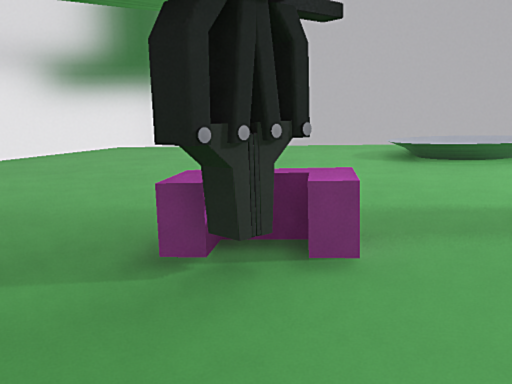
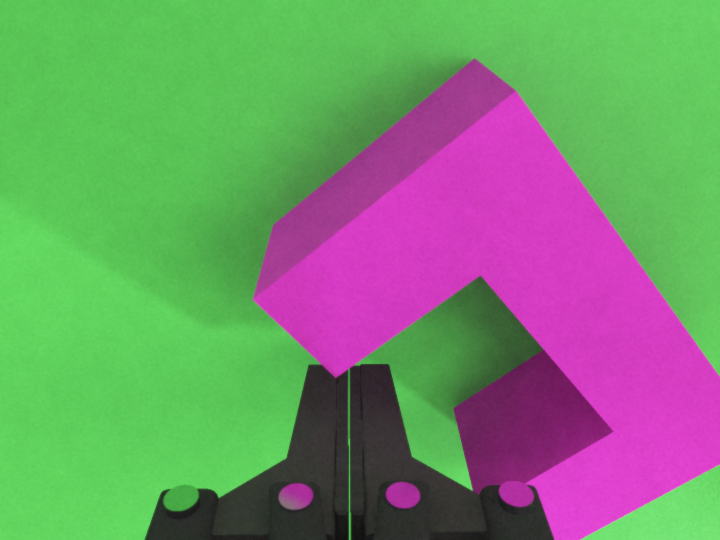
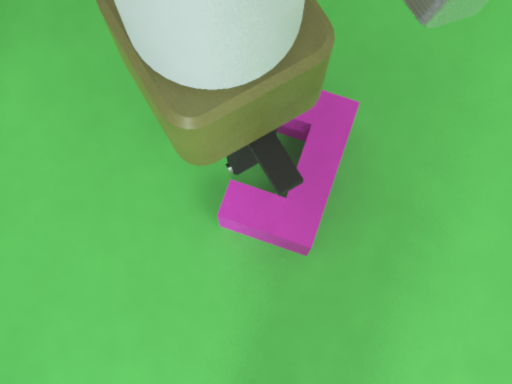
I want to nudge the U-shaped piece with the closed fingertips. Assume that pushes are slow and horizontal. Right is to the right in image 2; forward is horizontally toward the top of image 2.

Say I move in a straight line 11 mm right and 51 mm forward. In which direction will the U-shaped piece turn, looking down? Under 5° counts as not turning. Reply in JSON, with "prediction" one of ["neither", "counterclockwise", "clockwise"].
{"prediction": "clockwise"}

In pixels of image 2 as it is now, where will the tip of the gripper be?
(419, 132)

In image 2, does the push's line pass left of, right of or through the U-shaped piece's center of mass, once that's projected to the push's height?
Left of it
